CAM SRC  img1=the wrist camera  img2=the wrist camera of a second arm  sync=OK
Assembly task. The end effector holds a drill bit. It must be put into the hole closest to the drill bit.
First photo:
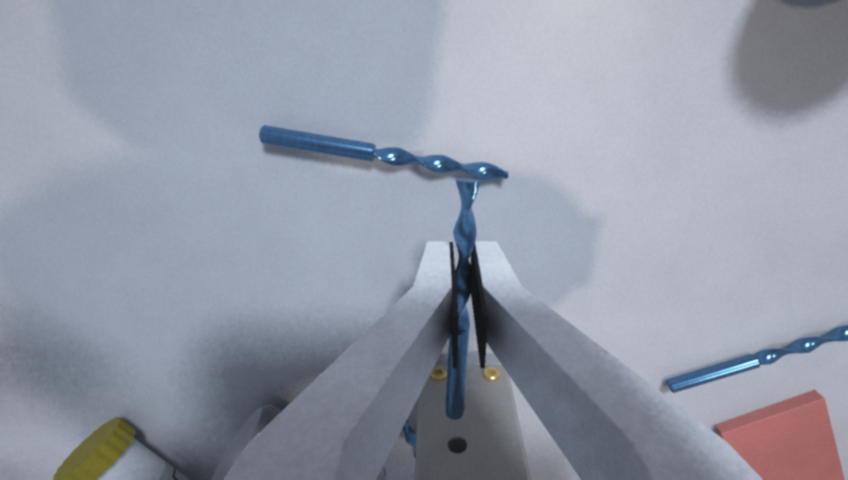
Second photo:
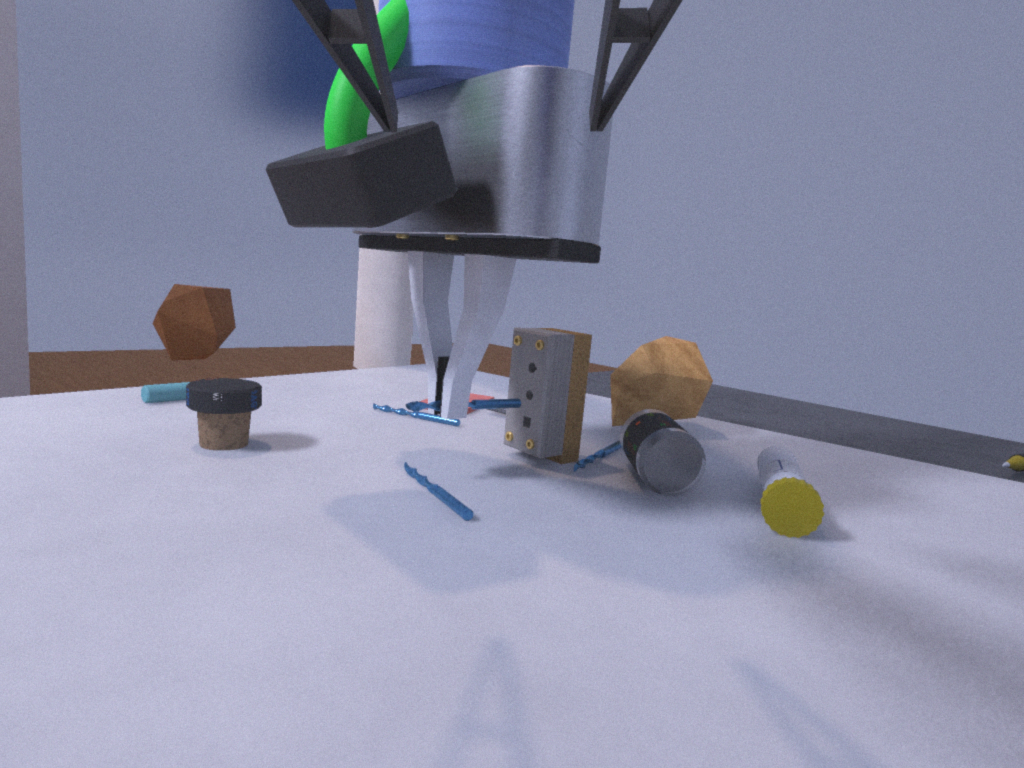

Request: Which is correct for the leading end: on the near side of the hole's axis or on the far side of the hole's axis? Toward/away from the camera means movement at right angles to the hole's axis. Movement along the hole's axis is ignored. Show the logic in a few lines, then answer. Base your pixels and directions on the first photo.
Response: The first photo: leading end at (454, 413), hole at (457, 444)
The second photo: leading end at (518, 403), hole at (529, 395)
Let g be the gap along the axis, d the offset away from the first photo's camera, and s the offset to the right in the first photo
s ≈ -0.9 mm
In the first photo it looks 6.6 mm out along the axis: 0.61 g + 0.79 d + 0.01 s = 6.6
In the second photo it looks 3.3 mm across the axis (down is positive): 0.95 d - 0.31 s = 3.3
Solving: g = 6.7 mm, d = 3.2 mm
Final answer: far side
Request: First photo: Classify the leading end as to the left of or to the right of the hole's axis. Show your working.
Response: Leading end at (454, 413), hole at (457, 444)
Gap along the axis ≈ 6.8 mm
Pushed straight in, it lands at (453, 433)
Its miss has a component of 3.6 px left
Scale that way ≈ 4.16 px/mm
Offset = 3.6 / 4.16 = 0.9 mm
Final answer: left
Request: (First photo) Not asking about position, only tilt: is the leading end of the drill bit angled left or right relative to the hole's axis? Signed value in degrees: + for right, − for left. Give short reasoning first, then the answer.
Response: Leading end at (454, 413)
50 mm back along its center line: (465, 224)
If it were straight, that would be at (459, 220)
The difference has a component of 5.9 px right
At about 5.48 px/mm, that's 5.9 / 5.48 = 1.1 mm
Its rear end leans asin(1.1 / 50) = 1° that way, so its leading end points left
Final answer: -1
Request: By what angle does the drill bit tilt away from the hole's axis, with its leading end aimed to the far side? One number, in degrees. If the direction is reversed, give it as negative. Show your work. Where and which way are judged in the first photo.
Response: Leading end at (454, 413)
50 mm back along its center line: (465, 224)
If it were straight, that would be at (459, 220)
The difference has a component of 3.7 px to the near side
At about 2.22 px/mm, that's 3.7 / 2.22 = 1.7 mm
Its rear end leans asin(1.7 / 50) = 2° that way, so its leading end points to the far side
Final answer: +2
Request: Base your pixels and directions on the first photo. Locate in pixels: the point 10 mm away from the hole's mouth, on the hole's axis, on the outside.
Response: (458, 414)
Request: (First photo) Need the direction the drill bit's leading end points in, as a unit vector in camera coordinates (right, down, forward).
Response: [-0.02, 0.88, 0.47]
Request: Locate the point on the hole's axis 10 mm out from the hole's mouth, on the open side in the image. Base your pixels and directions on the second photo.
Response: (513, 396)
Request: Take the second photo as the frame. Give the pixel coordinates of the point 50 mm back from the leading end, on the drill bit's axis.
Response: (425, 406)
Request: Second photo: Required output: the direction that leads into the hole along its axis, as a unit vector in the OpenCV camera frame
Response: [0.75, -0.04, 0.66]
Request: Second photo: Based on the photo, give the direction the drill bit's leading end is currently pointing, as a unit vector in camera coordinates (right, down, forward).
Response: [0.76, -0.01, 0.65]
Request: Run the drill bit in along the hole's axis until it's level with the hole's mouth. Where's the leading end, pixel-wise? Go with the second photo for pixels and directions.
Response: (529, 402)
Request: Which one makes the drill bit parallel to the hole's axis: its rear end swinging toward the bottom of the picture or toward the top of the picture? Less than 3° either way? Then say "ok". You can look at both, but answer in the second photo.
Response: ok
